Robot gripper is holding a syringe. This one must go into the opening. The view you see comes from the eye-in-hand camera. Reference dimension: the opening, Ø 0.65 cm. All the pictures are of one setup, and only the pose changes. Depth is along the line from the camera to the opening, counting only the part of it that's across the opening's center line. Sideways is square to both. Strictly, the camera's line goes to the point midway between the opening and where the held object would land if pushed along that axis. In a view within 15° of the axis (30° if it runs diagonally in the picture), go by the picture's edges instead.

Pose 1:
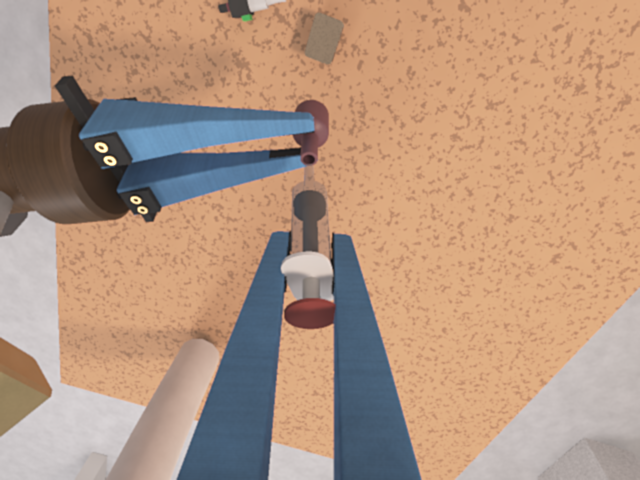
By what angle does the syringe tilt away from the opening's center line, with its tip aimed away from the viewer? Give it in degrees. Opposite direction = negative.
1.2
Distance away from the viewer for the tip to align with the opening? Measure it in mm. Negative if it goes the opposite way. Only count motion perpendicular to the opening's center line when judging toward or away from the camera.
0.1

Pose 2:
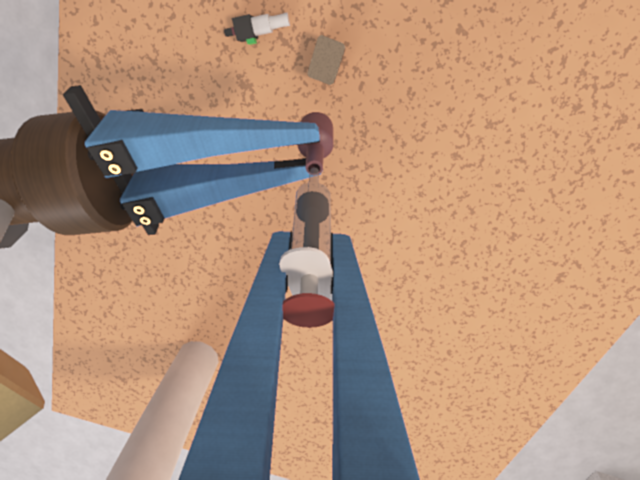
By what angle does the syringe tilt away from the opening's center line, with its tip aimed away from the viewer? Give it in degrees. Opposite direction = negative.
0.0
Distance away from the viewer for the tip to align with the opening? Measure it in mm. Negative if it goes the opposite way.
0.0

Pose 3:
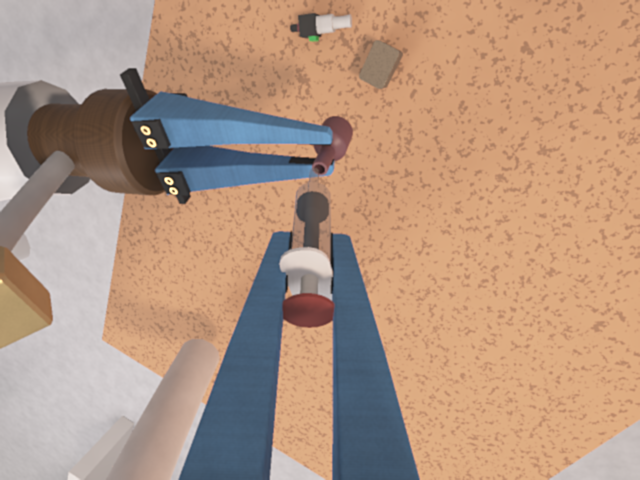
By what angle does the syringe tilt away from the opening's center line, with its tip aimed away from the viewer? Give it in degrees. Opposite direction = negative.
6.2
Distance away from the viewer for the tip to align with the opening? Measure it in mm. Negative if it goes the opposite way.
8.4

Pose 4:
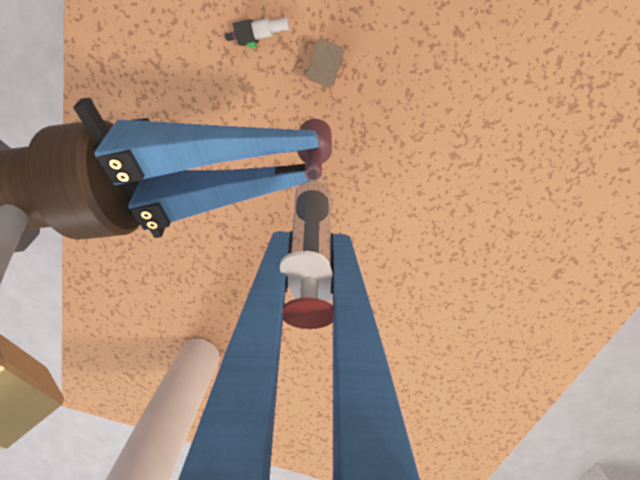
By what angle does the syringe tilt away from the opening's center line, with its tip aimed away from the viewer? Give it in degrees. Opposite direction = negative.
-2.1
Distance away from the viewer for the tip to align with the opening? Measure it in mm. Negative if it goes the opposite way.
9.5

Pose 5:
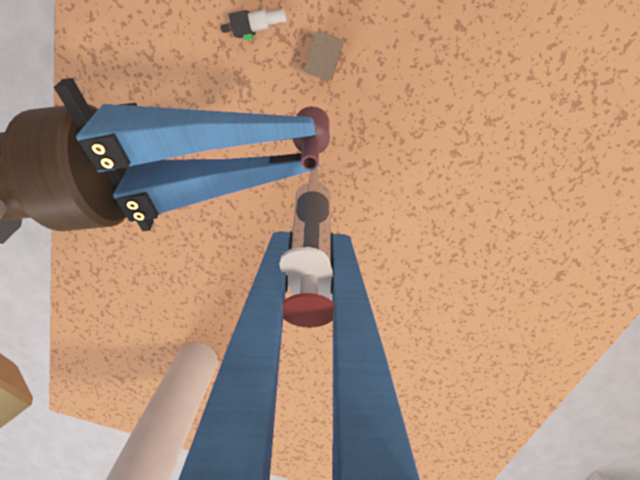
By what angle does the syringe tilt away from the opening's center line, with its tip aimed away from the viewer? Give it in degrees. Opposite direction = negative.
0.0
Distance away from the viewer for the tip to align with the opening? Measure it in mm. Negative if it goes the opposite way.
-3.4

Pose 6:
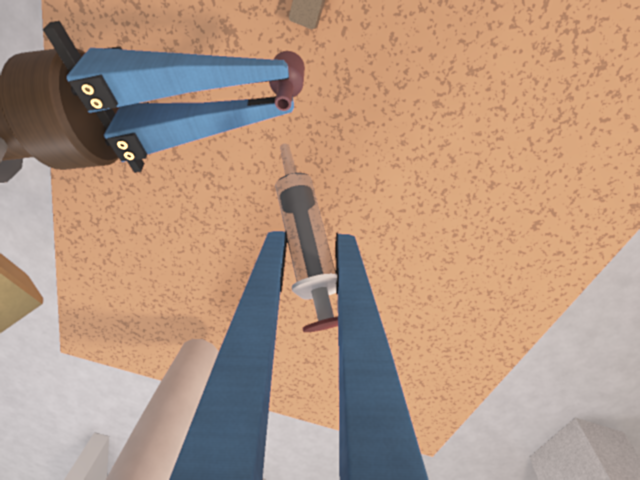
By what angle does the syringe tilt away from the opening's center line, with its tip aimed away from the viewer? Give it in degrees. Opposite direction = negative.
-15.0
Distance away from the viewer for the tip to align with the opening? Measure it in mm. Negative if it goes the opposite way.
6.1

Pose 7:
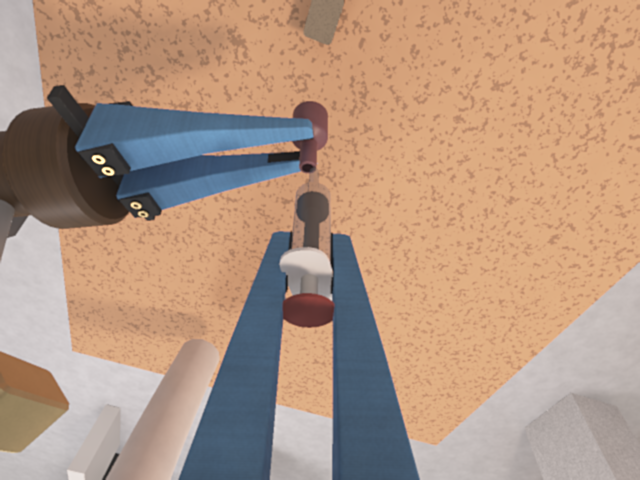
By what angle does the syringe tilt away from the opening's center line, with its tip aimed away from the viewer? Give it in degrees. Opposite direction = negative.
10.6

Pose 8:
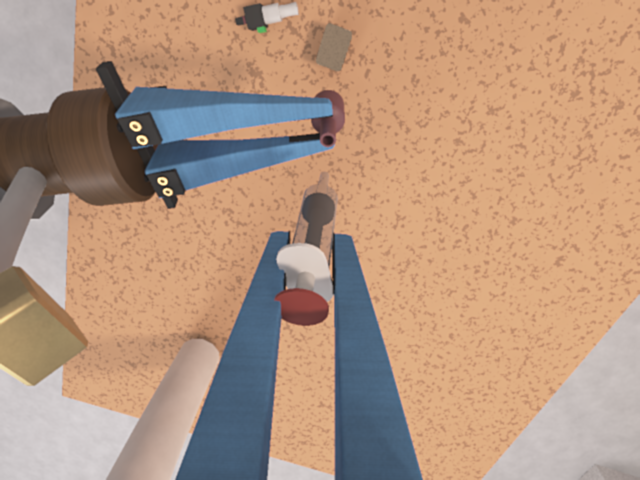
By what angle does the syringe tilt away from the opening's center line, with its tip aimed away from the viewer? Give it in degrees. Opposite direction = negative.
2.7
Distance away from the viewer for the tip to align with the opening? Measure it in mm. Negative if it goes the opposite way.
-5.3
